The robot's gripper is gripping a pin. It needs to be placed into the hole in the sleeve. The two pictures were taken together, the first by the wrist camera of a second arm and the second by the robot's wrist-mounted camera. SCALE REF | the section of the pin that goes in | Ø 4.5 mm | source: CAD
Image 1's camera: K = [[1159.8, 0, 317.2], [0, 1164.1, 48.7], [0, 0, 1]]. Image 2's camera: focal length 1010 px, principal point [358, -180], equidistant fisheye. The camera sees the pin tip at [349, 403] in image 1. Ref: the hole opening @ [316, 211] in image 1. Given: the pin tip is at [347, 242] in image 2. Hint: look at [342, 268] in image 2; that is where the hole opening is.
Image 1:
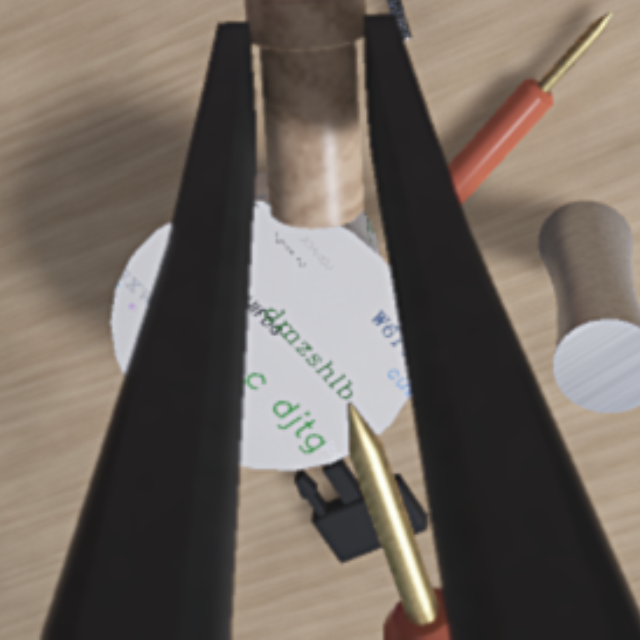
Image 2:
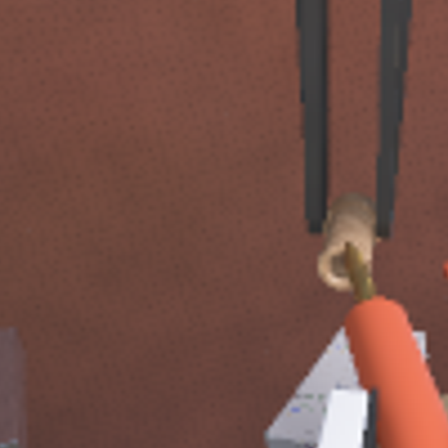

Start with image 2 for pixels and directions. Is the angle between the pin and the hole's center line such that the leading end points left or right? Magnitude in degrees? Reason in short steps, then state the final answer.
Leading end at [347, 242]
50 mm back along its center line: [389, 365]
If it were straight, that would be at [319, 357]
The difference has a component of 70.1 px right
At about 5.51 px/mm, that's 70.1 / 5.51 = 12.7 mm
Its rear end leans asin(12.7 / 50) = 15° that way, so its leading end points left
Final answer: 15 deg left
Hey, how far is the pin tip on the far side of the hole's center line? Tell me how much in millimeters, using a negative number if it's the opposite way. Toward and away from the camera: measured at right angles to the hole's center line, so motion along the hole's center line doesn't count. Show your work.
Image 2: leading end at [347, 242], hole at [342, 268]
Image 1: leading end at [349, 403], hole at [316, 211]
Let g be the gap along the axis, d the offset away from image 2's camera, and s the offset to the right in image 2
s ≈ -0.4 mm
In image 2 it looks -6.1 mm out along the axis: 0.47 g + 0.88 d = -6.1
In image 1 it looks 24.2 mm out along the axis: 0.92 g - 0.38 d - 0.07 s = 24.2
Solving: g = 19.2 mm, d = -17.2 mm
Final answer: -17.2
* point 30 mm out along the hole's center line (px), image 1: [327, 407]
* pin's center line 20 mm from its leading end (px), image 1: [394, 529]
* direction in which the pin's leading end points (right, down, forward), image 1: [-0.30, -0.91, -0.28]
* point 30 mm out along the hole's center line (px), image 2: [328, 327]
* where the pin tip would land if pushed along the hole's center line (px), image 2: [355, 208]
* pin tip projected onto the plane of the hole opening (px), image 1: [342, 263]
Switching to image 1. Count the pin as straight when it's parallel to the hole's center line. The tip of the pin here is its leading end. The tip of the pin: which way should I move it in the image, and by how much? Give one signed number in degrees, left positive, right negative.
-15°
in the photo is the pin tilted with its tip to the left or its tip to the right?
left
